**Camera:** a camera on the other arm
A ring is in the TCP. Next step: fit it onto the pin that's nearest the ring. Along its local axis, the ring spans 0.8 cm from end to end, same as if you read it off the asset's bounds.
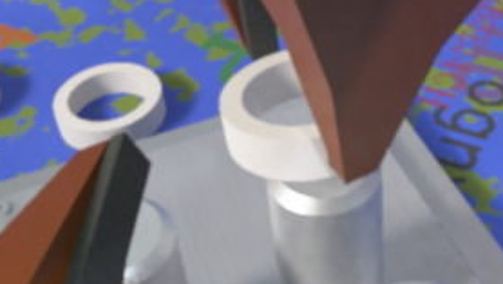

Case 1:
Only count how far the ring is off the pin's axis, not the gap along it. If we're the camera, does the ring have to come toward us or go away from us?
toward us

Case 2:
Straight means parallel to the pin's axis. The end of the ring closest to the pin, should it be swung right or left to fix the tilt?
It should be swung left.

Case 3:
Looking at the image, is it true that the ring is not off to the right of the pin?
Yes

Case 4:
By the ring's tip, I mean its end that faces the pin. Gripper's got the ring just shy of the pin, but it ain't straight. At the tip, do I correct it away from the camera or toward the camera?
Away
